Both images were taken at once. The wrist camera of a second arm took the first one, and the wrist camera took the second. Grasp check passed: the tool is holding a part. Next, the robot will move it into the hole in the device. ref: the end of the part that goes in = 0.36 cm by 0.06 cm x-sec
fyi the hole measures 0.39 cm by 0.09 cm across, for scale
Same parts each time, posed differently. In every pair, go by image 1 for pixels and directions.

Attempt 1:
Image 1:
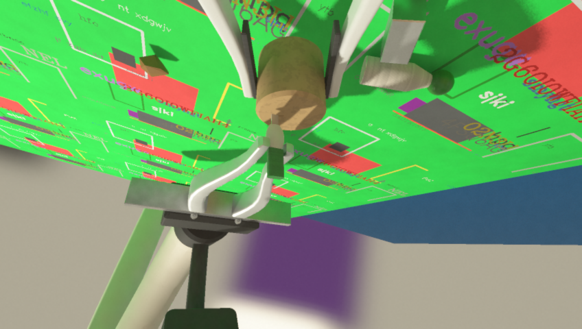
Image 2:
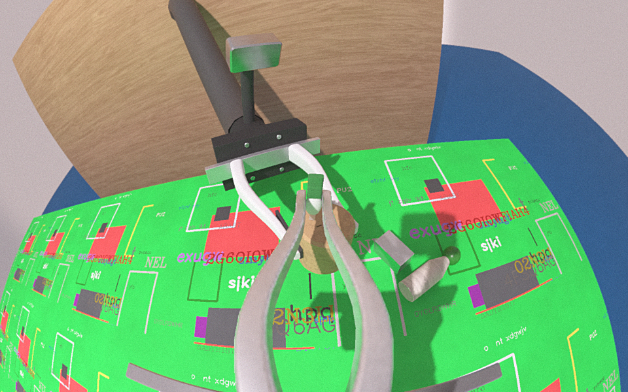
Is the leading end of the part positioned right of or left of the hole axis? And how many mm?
Left, 2.9 mm
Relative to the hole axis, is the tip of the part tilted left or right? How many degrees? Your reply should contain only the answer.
Left, 2°
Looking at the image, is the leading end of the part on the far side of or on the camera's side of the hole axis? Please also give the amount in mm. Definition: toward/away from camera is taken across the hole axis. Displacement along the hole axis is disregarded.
Camera's side, 4.4 mm
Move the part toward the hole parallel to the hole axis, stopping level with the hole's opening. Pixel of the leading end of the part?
[274, 111]

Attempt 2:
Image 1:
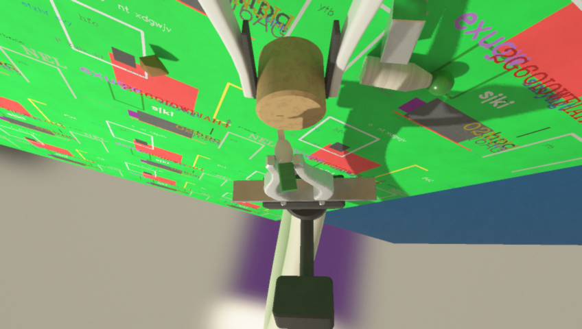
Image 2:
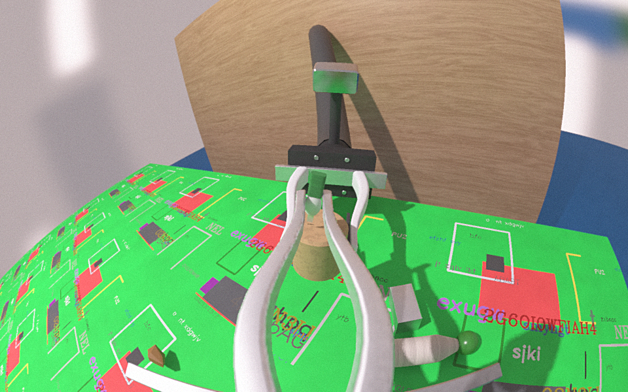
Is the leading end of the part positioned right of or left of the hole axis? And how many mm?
Right, 0.2 mm
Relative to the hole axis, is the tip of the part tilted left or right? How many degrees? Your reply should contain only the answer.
Left, 8°
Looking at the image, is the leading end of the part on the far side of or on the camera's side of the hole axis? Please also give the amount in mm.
Far side, 4.8 mm
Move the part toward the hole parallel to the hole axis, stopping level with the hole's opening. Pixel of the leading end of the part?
[280, 120]

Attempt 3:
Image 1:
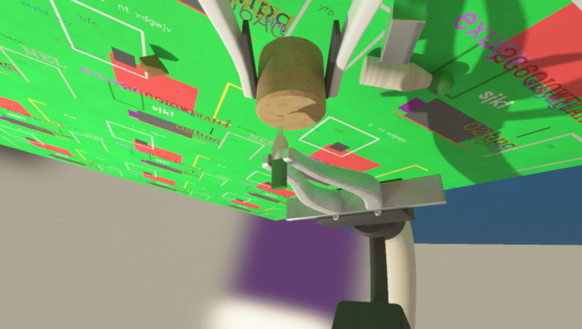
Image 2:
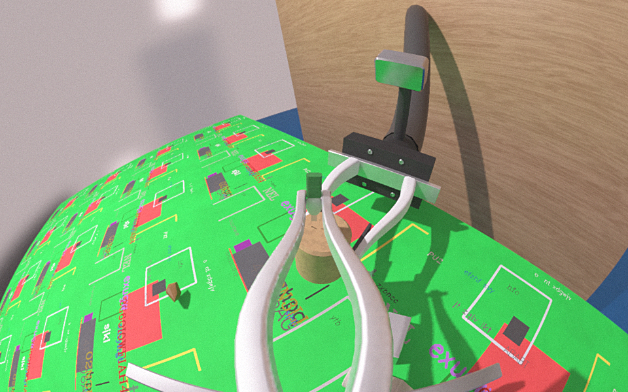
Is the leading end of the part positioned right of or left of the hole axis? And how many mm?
Left, 0.1 mm
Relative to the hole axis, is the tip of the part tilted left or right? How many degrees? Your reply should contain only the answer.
0°
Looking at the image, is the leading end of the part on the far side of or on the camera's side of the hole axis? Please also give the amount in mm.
0.0 mm
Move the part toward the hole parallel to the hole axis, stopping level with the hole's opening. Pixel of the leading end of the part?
[280, 115]

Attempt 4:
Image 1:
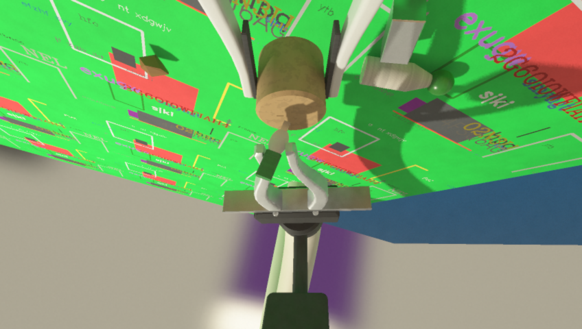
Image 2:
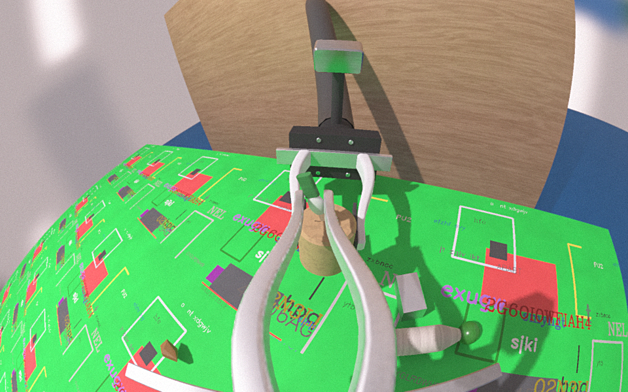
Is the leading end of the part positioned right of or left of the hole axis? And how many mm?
Right, 3.9 mm
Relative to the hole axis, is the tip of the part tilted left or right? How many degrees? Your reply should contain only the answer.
Right, 20°
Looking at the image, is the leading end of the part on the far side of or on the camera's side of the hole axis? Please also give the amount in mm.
Far side, 1.5 mm
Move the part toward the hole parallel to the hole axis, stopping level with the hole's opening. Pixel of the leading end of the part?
[287, 117]

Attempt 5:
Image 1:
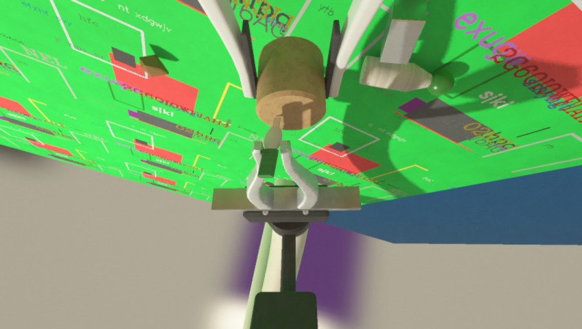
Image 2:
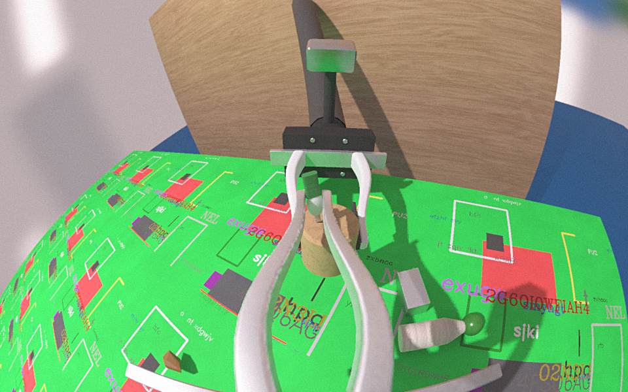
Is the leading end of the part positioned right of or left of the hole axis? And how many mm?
Left, 1.4 mm
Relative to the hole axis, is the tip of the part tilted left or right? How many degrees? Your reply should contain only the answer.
Right, 9°
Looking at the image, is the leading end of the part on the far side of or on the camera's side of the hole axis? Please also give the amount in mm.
Far side, 0.5 mm
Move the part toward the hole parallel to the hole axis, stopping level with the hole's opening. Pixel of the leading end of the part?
[277, 116]

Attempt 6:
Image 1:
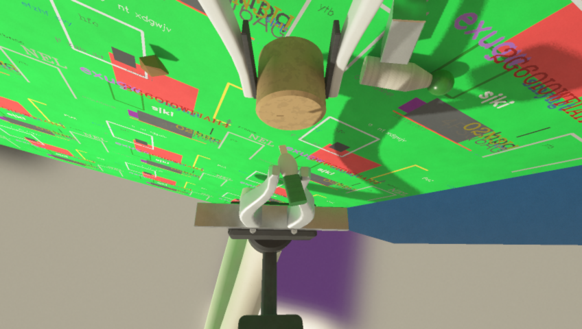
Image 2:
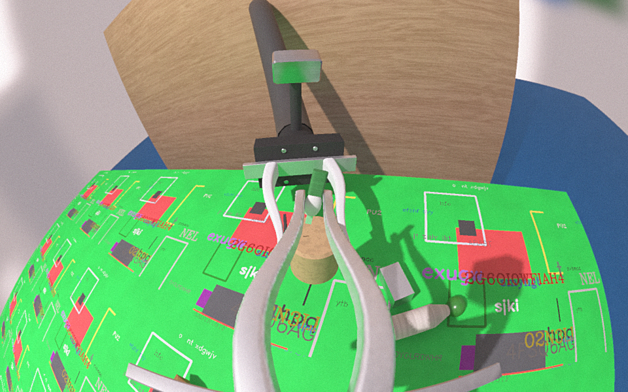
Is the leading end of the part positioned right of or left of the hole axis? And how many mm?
Right, 1.2 mm
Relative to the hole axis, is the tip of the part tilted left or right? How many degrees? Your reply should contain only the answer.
Left, 13°
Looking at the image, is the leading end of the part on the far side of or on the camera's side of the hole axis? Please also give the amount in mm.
Far side, 3.4 mm
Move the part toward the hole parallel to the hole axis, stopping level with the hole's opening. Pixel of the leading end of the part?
[282, 119]
